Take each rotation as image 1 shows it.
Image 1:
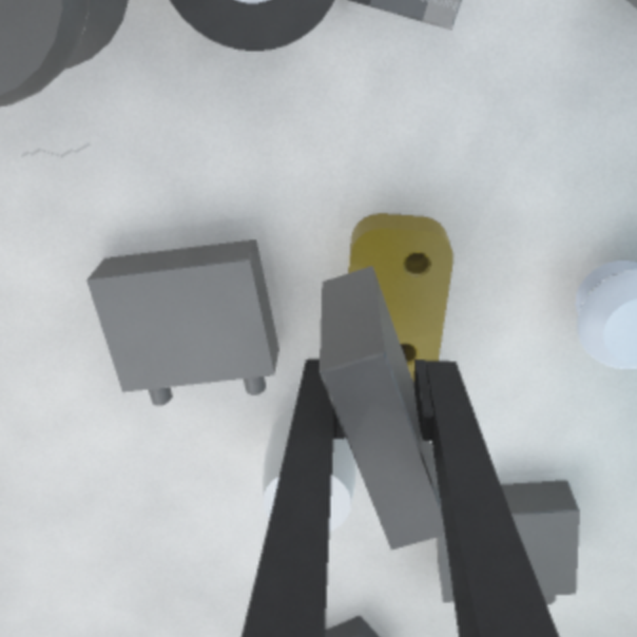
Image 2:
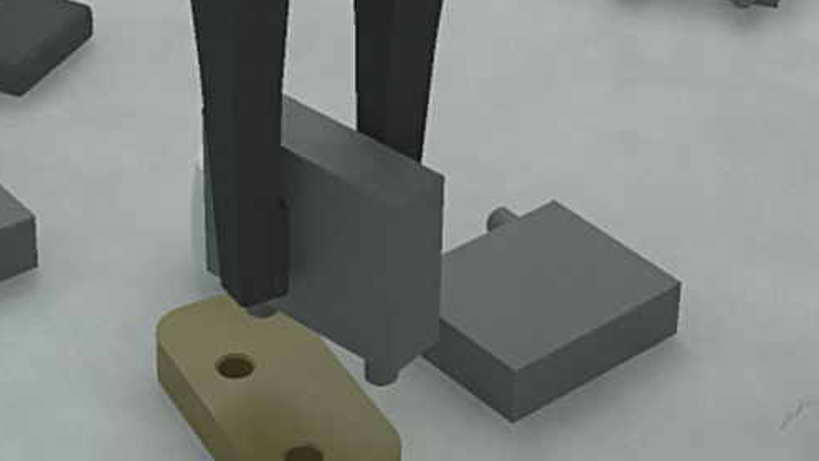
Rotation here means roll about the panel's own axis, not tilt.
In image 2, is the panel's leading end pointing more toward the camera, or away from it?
away
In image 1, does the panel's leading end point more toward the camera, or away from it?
away
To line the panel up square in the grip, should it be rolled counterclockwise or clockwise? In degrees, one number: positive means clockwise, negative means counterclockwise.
+19
